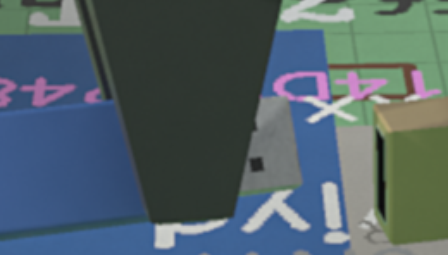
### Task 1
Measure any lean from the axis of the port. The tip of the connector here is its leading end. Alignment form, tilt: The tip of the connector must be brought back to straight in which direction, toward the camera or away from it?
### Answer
The tip must be brought back 3° toward the camera.
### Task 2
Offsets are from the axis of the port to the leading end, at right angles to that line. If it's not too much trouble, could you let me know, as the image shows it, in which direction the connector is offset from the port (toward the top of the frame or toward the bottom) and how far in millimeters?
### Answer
Toward the top of the frame, 5.6 mm
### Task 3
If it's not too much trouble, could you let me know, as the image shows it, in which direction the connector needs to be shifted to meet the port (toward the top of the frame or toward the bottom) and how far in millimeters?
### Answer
Toward the bottom of the frame, 5.6 mm
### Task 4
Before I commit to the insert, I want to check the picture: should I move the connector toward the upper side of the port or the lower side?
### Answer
Move it toward the lower side in the picture.
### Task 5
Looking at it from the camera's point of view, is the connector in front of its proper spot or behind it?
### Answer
front
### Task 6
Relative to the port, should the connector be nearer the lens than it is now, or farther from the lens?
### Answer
Farther
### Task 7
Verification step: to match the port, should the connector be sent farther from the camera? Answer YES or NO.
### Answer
YES
